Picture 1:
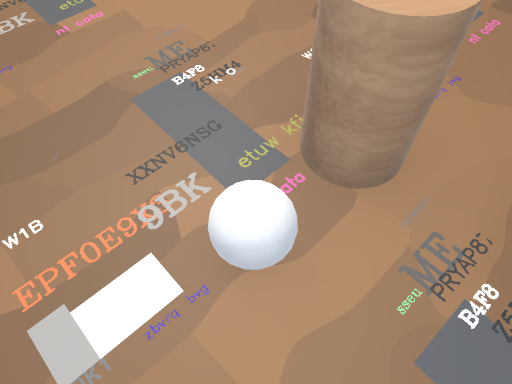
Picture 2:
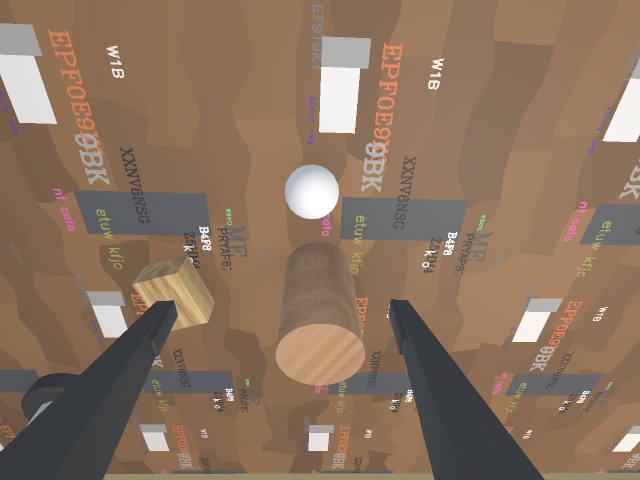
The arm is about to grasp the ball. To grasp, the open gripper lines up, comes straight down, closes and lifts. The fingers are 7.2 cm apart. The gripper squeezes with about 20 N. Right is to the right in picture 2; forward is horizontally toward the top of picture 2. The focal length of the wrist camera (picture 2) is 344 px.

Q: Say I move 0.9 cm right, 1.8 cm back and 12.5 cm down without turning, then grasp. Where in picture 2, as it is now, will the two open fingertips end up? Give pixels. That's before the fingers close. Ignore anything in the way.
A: (258, 202) and (364, 202)

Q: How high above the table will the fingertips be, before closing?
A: 3.4 cm

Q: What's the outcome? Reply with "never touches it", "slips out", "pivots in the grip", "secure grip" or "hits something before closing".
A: slips out

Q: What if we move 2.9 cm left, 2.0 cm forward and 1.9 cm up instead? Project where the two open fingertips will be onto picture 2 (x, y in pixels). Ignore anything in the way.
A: (22, 299) and (301, 298)

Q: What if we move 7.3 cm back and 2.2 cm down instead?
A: (222, 388) and (366, 387)

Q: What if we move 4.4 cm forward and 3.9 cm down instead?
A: (187, 144) and (381, 145)

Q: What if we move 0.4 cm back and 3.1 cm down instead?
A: (203, 265) and (374, 265)

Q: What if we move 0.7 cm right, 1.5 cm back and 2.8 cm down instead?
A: (221, 288) and (388, 288)

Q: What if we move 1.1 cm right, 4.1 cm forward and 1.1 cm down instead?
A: (195, 179) and (431, 180)

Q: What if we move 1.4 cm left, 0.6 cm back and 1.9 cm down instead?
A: (160, 286) and (344, 285)
